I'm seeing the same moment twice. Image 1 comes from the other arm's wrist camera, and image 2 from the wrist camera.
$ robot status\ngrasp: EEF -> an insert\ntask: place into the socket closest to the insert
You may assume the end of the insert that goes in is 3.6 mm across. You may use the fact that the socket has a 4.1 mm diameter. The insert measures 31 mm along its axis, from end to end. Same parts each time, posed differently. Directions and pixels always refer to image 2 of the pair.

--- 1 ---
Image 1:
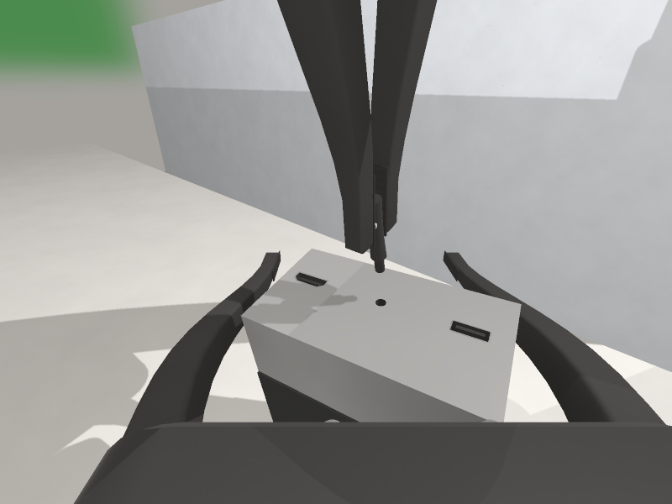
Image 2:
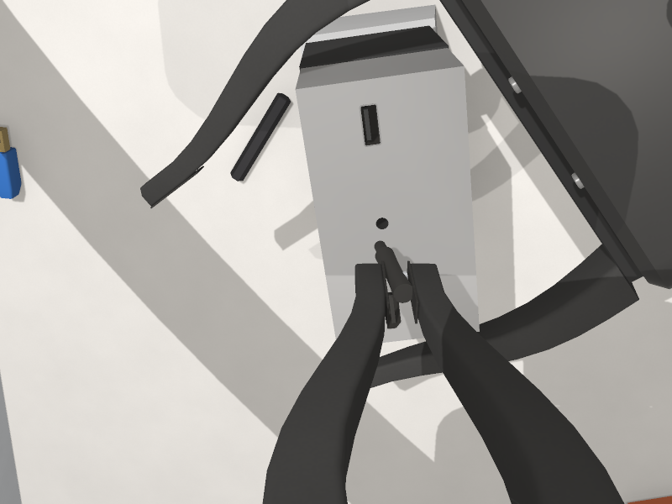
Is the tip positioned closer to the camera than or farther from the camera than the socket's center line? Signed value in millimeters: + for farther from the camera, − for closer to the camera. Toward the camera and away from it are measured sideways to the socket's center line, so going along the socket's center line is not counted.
+1.1

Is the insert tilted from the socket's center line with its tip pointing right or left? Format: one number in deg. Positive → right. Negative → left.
-9

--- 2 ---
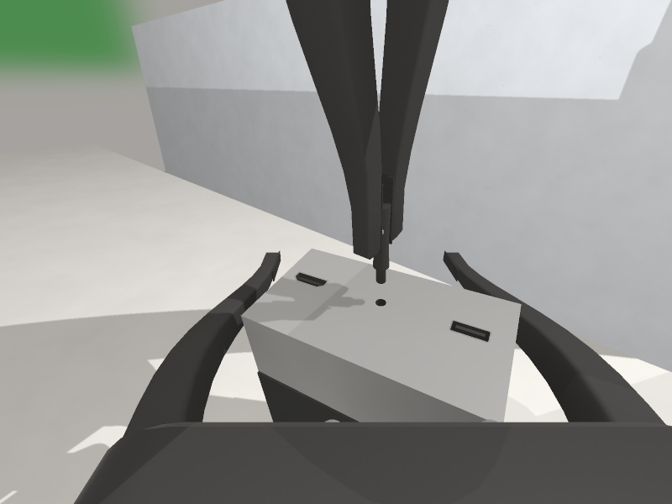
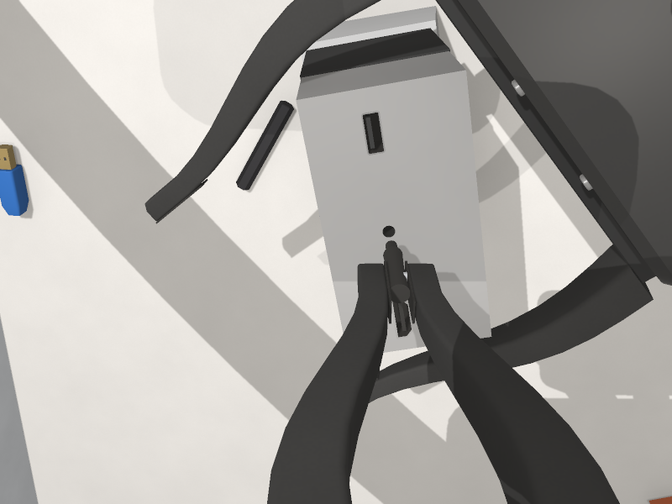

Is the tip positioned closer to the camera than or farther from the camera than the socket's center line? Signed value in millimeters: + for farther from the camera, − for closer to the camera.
0.0

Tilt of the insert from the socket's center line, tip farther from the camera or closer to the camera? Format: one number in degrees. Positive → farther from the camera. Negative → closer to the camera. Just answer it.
0

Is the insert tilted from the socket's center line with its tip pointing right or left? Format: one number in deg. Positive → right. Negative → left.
0
